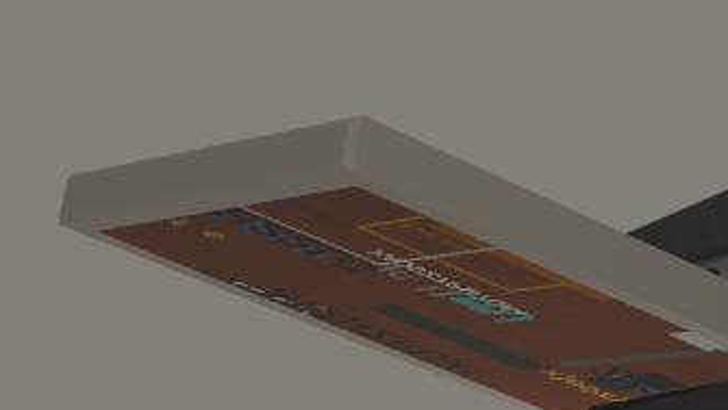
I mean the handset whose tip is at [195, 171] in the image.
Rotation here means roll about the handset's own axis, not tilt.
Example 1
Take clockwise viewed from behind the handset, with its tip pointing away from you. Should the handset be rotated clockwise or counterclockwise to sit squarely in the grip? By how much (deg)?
clockwise, 31.5 degrees

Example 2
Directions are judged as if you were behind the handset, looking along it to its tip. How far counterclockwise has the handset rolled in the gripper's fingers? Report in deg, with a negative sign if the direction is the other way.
31.5

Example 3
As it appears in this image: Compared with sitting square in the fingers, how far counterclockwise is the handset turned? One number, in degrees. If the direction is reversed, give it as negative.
-31.5
